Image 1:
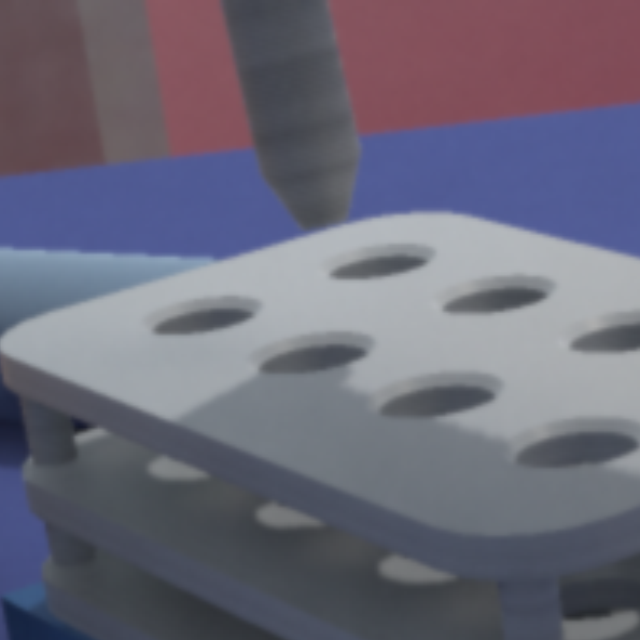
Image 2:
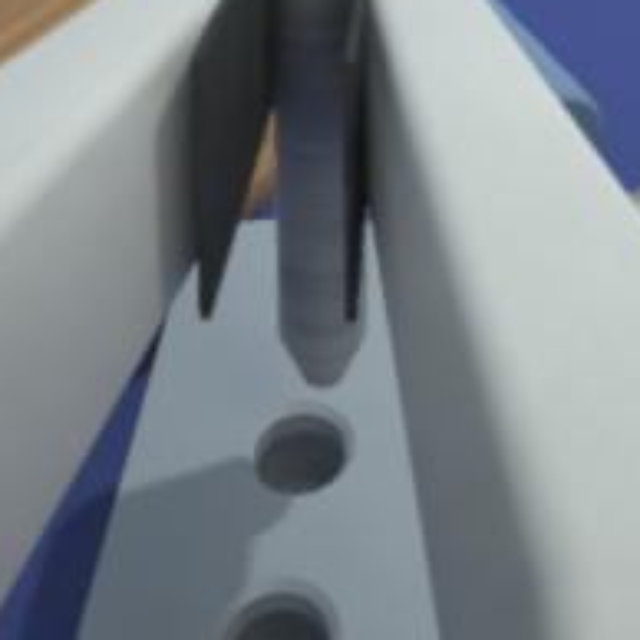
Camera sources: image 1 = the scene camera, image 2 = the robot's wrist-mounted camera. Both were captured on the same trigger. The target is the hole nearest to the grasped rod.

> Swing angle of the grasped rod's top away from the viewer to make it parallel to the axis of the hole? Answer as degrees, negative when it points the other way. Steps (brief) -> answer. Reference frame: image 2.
Bottom at (323,374)
30 mm back along its center line: (321,134)
If it were straight, that would be at (315,161)
The difference has a component of 30.4 px away from the viewer
At about 5.85 px/mm, that's 30.4 / 5.85 = 5.2 mm
Its top leans asin(5.2 / 30) = 10° that way, so its bottom points toward the viewer
Final answer: -10

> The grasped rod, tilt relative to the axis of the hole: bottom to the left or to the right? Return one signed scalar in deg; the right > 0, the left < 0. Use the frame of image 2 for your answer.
-2
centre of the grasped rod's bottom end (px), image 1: (324,224)
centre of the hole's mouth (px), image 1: (311,352)
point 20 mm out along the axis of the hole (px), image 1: (282,154)
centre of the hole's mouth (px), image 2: (299,446)
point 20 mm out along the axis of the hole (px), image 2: (293,319)
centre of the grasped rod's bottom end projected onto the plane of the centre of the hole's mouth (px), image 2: (326,451)
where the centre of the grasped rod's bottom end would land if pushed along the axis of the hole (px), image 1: (342,344)
